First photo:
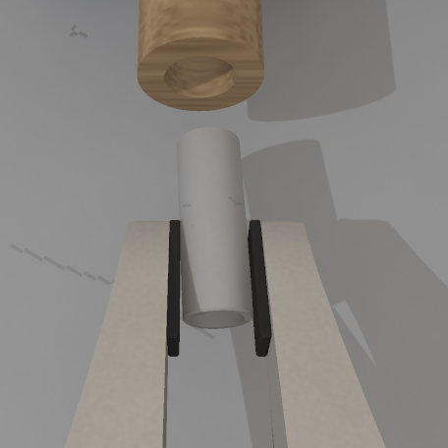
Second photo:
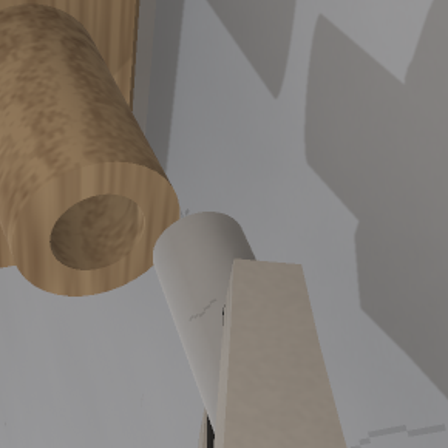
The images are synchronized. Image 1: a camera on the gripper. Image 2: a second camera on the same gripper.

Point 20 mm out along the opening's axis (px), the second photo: (161, 372)
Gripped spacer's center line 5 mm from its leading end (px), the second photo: (212, 281)
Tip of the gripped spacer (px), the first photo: (208, 145)
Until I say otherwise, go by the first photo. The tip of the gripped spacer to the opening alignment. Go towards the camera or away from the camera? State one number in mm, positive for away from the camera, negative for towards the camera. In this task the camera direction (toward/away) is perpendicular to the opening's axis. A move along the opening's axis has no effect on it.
-9.1
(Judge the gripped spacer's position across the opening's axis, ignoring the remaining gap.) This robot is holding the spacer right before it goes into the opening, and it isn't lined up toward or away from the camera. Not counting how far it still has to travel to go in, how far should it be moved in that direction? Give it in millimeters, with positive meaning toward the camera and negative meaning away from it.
+9.1 mm
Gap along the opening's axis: 6.3 mm
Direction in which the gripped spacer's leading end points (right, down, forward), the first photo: [-0.04, -0.93, 0.38]
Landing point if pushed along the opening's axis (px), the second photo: (177, 210)
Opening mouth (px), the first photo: (200, 78)
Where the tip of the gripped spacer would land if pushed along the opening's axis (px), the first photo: (207, 110)
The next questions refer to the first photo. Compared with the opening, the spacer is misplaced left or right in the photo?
Right
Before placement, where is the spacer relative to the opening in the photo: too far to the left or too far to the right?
It's too far to the right.
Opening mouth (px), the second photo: (98, 233)
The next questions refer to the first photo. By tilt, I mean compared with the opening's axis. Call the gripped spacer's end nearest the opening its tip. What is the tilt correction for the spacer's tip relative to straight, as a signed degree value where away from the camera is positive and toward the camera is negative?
-6°
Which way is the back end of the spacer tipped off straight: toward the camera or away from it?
The back end is tipped toward the camera.
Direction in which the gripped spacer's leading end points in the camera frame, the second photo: [-0.28, -0.75, 0.60]
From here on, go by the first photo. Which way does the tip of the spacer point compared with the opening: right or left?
Left
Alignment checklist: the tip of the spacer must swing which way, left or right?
right
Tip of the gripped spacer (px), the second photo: (198, 249)
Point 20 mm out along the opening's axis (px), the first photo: (201, 203)
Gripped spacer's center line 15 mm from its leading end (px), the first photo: (213, 230)
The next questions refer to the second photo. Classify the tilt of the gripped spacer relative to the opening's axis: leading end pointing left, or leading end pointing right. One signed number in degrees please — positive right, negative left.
4
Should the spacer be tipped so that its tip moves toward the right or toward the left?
Its tip should move toward the left.
